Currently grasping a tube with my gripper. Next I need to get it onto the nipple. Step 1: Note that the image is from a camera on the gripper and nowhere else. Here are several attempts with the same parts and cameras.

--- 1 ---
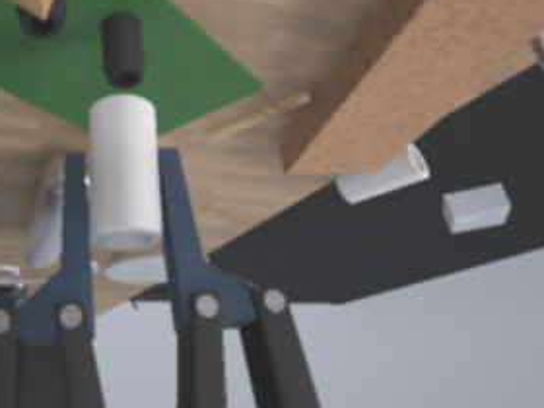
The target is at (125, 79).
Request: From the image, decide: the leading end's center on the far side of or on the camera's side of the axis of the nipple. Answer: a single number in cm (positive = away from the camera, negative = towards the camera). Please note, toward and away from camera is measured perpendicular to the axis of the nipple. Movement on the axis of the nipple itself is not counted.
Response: 0.22

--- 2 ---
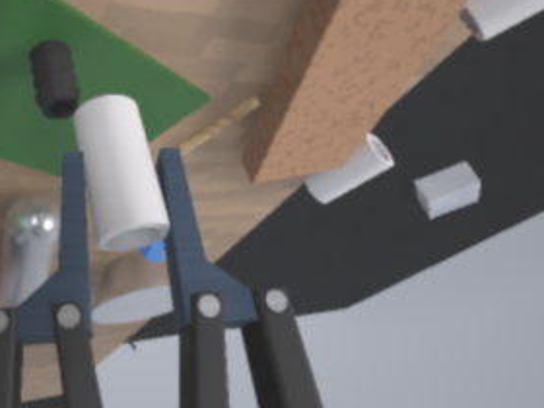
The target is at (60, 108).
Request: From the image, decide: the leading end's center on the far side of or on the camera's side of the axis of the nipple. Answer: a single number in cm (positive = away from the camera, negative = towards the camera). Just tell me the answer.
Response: 0.48

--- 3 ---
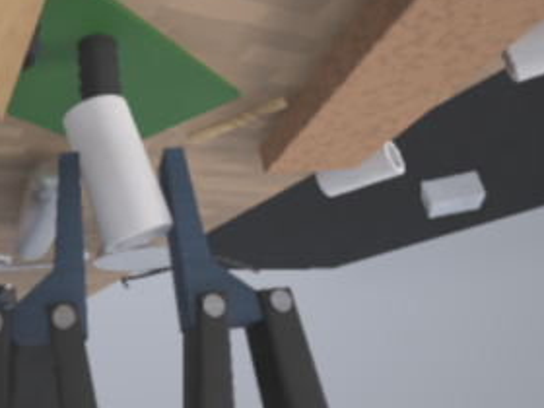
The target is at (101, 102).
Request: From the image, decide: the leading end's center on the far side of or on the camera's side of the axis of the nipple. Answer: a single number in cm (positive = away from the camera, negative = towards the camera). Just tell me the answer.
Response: -0.52
